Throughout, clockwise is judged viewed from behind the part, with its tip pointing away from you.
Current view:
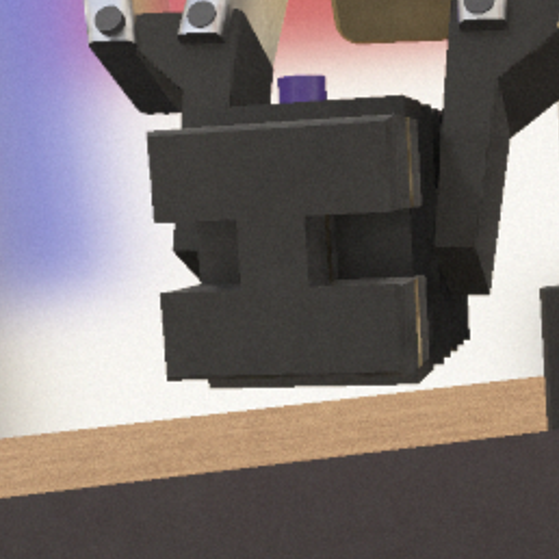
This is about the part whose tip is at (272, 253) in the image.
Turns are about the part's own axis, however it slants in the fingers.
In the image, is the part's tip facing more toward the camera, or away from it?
Toward
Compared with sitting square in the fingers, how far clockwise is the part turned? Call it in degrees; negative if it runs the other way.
2
